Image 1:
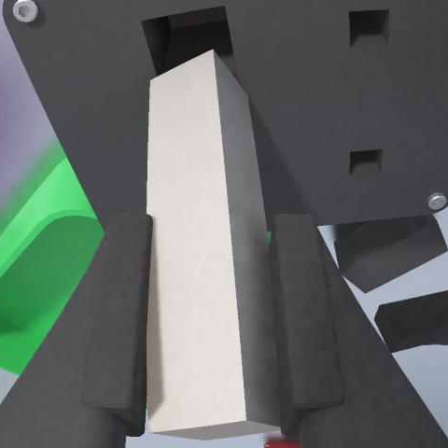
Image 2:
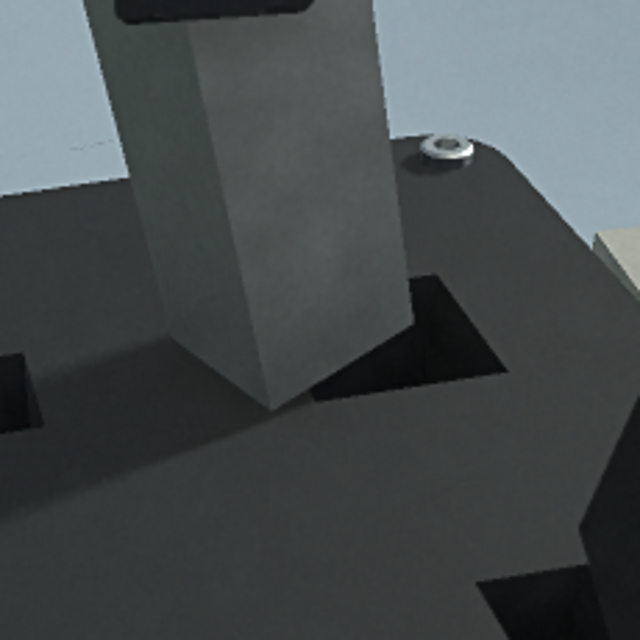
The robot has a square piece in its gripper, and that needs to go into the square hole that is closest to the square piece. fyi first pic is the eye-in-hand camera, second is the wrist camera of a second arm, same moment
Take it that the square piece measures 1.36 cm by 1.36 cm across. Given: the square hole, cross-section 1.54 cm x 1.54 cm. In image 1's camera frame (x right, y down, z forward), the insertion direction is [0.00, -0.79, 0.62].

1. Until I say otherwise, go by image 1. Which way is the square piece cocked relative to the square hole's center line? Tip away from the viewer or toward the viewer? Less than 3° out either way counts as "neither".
toward
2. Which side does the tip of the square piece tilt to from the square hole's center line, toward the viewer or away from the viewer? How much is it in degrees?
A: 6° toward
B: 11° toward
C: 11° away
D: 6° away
B
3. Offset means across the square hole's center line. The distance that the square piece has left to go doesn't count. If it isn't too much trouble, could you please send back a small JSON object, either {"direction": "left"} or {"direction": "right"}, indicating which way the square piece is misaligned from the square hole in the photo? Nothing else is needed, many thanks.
{"direction": "right"}
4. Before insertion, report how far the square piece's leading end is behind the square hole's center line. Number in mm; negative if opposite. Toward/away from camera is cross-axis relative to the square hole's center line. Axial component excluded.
7.3
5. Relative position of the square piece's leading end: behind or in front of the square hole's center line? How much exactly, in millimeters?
7.3 mm behind
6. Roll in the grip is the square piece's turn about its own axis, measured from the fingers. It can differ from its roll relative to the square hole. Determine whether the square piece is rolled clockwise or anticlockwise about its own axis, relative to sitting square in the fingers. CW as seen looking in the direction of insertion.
anticlockwise
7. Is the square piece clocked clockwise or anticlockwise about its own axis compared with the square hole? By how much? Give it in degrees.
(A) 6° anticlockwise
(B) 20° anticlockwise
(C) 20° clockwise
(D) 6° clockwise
B
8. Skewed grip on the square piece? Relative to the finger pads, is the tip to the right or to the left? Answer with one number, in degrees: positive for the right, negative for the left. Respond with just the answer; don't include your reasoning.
-3
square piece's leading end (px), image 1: [199, 87]
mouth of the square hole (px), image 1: [190, 49]
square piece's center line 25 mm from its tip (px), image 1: [206, 191]
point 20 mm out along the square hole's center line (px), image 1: [186, 105]
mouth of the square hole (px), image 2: [379, 334]
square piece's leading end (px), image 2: [289, 331]
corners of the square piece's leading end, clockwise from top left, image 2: [172, 338], [305, 258], [413, 323], [271, 411]
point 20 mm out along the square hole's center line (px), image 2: [400, 98]
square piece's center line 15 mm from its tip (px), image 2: [256, 167]
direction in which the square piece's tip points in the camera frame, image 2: [0.27, 0.69, 0.67]
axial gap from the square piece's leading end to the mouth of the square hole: 1.9 mm
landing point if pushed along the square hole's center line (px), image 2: [288, 350]
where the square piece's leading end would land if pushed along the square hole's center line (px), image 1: [200, 82]
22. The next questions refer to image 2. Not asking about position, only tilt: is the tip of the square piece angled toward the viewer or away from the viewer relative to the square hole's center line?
away
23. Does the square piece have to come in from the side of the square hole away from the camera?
No
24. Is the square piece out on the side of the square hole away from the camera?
No
